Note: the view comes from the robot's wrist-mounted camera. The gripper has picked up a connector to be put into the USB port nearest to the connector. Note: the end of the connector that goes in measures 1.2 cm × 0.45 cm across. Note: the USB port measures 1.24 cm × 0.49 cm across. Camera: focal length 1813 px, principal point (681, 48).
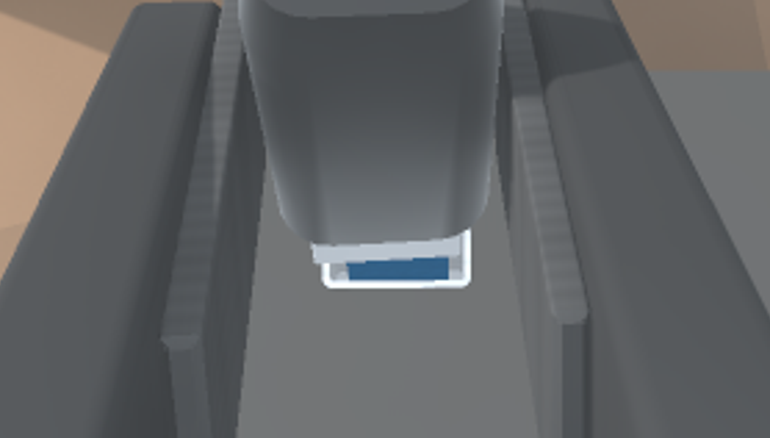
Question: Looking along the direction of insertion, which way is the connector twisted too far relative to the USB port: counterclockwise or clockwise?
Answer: counterclockwise

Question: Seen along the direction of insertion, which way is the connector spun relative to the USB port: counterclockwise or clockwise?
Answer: It's spun counterclockwise.

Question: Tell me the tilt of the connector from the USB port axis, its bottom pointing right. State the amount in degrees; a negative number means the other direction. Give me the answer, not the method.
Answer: 0

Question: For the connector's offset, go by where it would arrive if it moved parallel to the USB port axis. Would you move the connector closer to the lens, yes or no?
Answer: No

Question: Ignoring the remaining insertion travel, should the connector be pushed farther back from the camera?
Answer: Yes.
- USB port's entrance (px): (397, 256)
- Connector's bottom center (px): (387, 235)
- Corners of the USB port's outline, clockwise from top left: (330, 232), (464, 230), (464, 280), (329, 282)
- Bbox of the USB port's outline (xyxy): [329, 230, 464, 282]
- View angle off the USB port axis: 18 degrees
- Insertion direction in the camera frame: [-0.12, 0.42, 0.90]
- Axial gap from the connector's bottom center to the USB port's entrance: 18 mm
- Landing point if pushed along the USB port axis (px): (391, 300)
